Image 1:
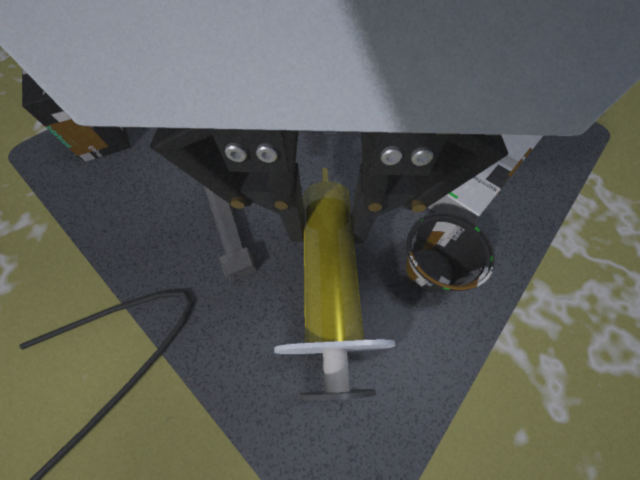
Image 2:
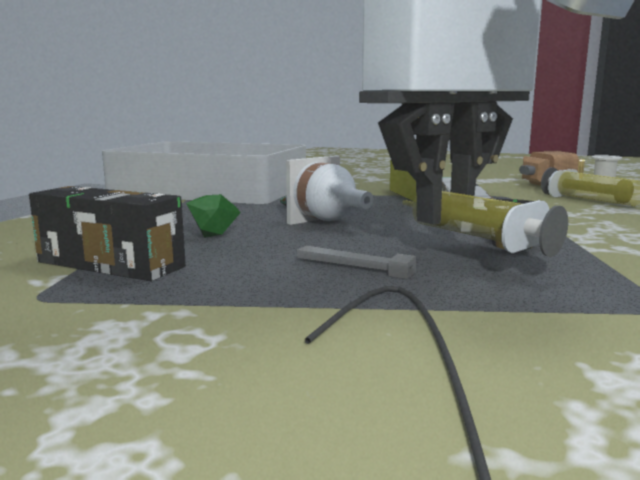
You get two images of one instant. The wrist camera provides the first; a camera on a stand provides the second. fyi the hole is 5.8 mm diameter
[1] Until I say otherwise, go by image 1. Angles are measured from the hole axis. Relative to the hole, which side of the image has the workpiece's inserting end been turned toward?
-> Left
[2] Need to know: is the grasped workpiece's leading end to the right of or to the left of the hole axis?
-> left
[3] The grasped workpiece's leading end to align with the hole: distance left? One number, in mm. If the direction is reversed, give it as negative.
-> -3
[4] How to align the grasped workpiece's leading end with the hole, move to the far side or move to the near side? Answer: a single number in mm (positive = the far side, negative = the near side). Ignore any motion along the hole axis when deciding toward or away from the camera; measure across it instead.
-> 4
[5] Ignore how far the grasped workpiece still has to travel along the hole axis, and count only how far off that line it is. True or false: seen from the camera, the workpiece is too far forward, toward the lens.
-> True
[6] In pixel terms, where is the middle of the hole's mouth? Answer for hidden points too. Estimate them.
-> (329, 126)
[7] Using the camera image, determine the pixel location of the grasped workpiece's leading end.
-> (324, 169)
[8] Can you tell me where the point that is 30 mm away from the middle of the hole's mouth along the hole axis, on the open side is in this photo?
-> (330, 165)
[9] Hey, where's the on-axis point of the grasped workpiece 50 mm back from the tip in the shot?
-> (329, 260)
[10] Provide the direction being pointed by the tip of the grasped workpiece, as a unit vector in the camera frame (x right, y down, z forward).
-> [-0.05, -0.89, 0.45]
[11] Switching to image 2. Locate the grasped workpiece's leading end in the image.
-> (403, 202)
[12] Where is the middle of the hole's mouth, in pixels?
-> (367, 200)
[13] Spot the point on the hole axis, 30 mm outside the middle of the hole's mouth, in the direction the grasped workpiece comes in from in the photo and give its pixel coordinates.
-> (398, 206)
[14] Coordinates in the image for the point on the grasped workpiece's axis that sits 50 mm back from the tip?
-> (470, 215)
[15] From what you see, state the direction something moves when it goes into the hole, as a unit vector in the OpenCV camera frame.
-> [-0.62, -0.19, 0.76]
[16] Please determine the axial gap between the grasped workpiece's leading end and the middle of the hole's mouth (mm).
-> 37 mm
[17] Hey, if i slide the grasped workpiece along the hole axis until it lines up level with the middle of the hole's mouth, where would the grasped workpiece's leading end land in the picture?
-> (364, 194)
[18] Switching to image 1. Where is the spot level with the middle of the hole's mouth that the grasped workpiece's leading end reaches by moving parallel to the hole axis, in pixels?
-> (324, 120)
